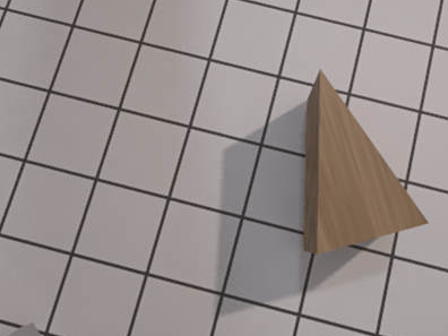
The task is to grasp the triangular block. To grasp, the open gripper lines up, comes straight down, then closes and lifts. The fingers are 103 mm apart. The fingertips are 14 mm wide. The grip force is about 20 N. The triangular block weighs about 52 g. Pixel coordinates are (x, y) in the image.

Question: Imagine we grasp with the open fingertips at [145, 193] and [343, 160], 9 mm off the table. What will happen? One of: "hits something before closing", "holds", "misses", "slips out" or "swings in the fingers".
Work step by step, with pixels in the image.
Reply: Way in: a finger hits the triangular block at [364, 158].
Answer: hits something before closing
